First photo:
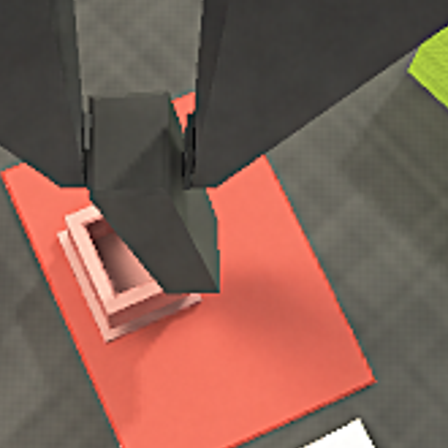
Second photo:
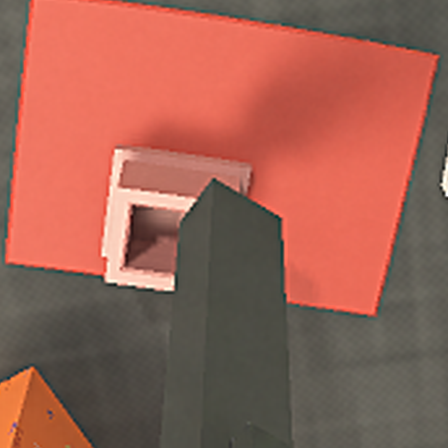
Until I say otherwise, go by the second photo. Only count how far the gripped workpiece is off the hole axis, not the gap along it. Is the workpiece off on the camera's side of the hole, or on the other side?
the camera's side
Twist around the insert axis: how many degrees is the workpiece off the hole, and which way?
24°, clockwise
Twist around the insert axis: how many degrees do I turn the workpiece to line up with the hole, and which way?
24°, counterclockwise
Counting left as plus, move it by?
10.8 mm
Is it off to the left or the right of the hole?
right
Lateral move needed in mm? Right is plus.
-10.8 mm
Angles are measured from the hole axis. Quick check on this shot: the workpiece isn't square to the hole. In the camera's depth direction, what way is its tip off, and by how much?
Toward the camera, 9°
